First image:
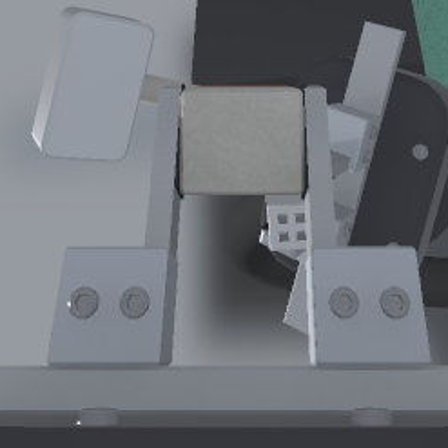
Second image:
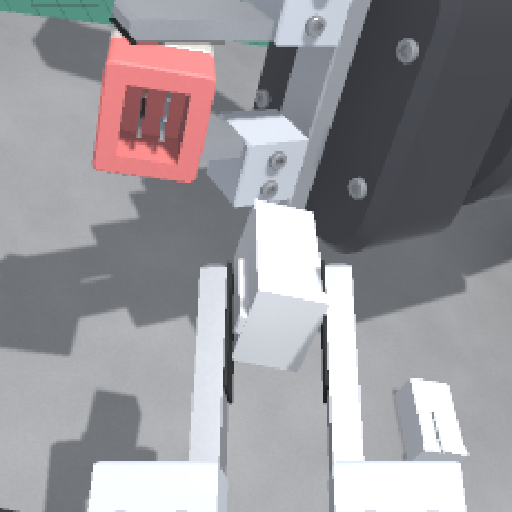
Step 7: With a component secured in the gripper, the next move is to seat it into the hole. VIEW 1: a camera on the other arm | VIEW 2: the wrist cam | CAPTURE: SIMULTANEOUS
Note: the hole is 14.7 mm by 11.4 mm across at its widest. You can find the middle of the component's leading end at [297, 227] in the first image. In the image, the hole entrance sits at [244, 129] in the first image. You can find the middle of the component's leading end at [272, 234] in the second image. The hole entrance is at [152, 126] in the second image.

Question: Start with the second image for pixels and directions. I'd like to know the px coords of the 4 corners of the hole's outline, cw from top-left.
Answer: [126, 84], [191, 95], [177, 164], [116, 155]
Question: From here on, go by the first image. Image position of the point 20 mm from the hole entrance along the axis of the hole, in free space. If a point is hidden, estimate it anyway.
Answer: [245, 122]
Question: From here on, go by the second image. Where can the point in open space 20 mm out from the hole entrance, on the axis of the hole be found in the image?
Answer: [149, 187]
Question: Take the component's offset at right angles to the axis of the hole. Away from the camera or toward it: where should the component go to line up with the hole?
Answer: Toward it
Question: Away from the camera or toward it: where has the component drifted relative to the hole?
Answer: Away from it
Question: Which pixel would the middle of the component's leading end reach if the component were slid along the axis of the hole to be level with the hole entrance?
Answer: [266, 200]
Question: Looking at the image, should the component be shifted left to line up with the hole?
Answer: Yes
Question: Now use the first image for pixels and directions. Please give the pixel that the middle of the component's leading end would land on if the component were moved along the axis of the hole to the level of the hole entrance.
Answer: [301, 240]
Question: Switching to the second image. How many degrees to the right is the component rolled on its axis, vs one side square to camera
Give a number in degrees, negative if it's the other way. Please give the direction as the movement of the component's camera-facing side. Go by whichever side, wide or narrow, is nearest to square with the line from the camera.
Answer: 20
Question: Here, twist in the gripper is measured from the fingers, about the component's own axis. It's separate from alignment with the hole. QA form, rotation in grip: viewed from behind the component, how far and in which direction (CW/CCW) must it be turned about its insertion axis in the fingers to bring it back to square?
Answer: 19° CCW
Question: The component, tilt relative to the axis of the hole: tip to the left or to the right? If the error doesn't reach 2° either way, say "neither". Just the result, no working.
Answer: right
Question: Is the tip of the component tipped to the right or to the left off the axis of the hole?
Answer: right
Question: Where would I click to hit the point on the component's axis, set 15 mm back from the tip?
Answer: [276, 291]
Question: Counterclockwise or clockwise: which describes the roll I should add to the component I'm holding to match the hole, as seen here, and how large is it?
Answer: Counterclockwise, 4°.
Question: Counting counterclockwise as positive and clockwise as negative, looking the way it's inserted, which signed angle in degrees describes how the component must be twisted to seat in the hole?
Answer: 4°
